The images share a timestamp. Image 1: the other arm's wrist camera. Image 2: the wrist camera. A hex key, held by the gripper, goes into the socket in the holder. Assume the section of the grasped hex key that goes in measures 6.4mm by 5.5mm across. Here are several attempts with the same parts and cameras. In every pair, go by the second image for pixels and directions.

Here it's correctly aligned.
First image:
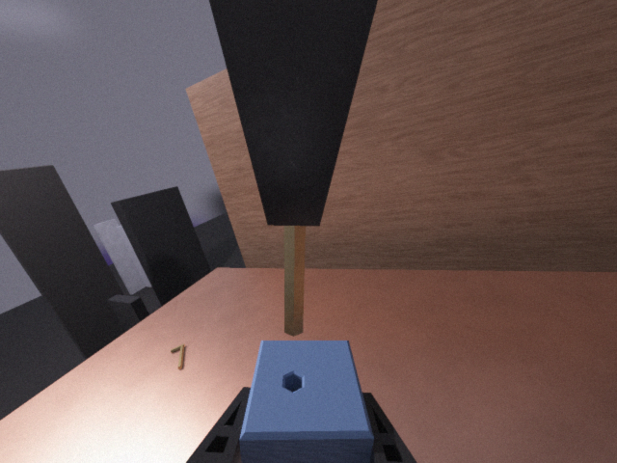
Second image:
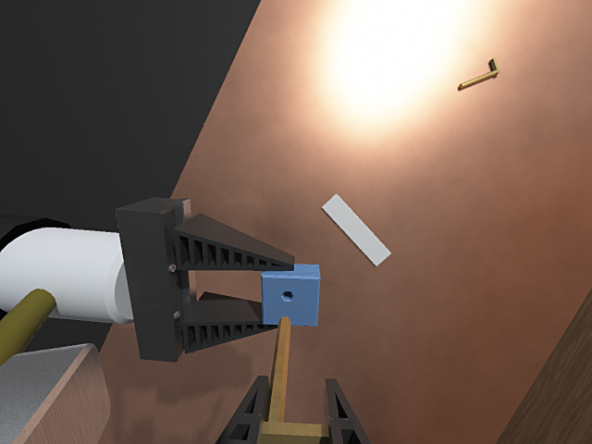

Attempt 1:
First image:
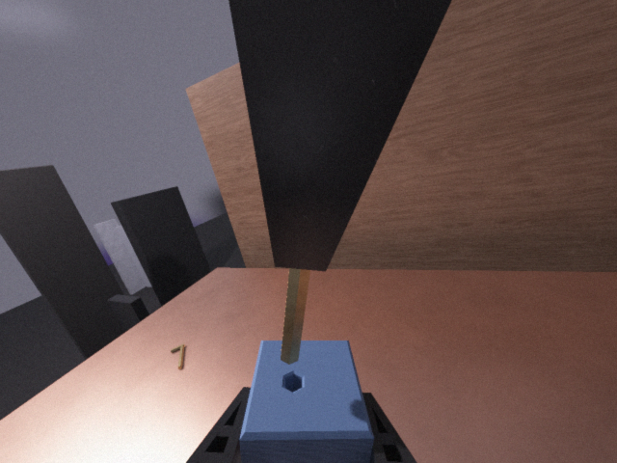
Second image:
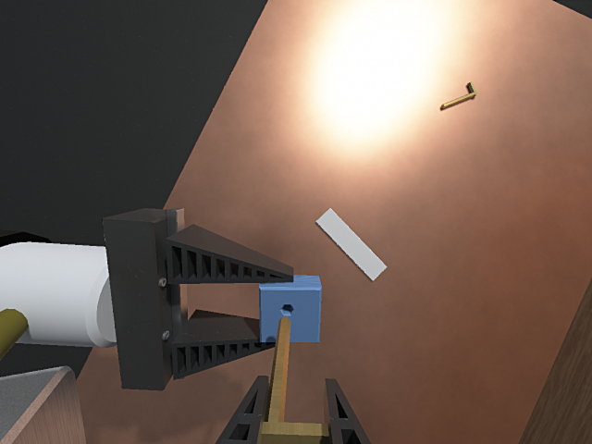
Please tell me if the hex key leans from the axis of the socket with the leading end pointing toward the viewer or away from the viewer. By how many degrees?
Toward, 5°
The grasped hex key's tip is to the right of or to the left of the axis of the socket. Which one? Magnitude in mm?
Left, 1.0 mm
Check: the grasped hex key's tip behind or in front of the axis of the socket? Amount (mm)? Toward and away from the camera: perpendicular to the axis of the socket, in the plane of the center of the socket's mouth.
In front, 1.3 mm
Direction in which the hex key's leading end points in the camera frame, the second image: [0.03, -0.30, 0.95]

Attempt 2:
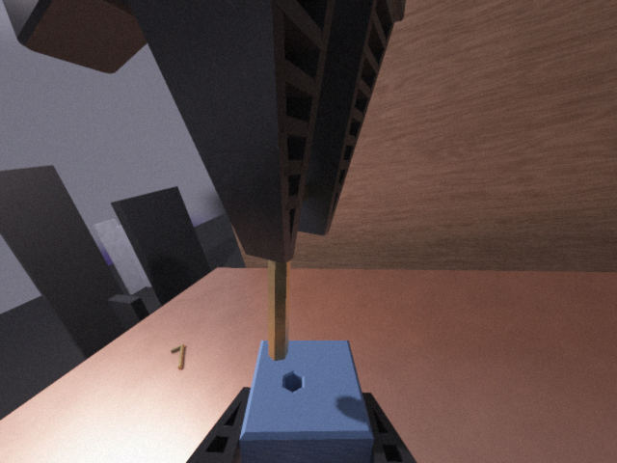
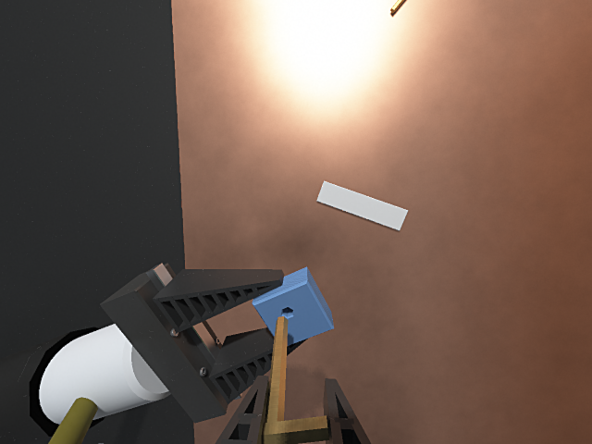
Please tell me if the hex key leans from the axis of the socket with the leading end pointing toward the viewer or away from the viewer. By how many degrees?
0°
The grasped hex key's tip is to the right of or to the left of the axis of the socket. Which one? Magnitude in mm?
Left, 2.6 mm
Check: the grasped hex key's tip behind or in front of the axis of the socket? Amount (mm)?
In front, 4.1 mm
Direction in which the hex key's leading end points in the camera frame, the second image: [0.00, -0.30, 0.95]

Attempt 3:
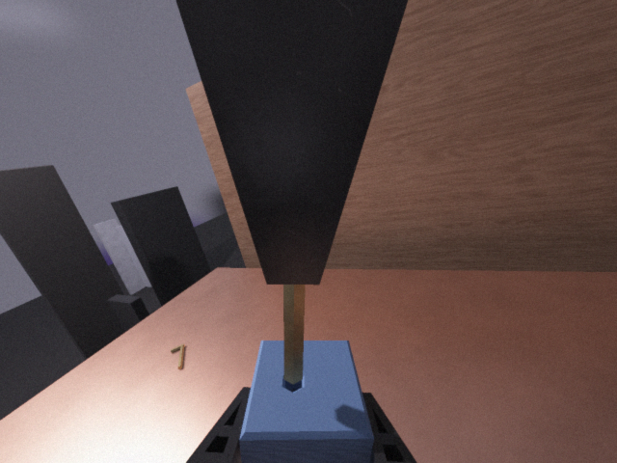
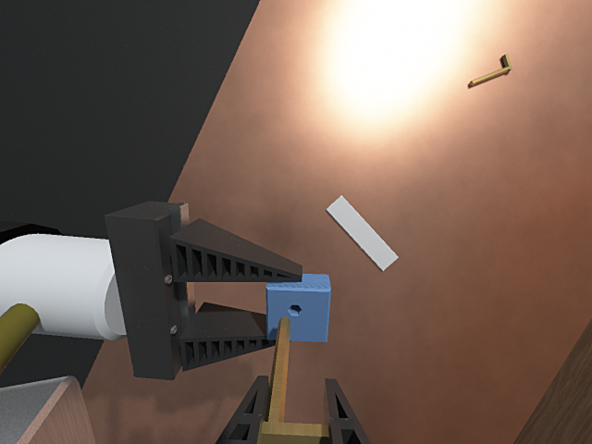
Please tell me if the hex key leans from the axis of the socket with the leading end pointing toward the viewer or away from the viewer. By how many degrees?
0°
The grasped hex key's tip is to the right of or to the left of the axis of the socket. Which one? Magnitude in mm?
Left, 4.9 mm
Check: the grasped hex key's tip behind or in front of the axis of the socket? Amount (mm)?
Behind, 0.4 mm
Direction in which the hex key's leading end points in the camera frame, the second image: [0.03, -0.30, 0.95]
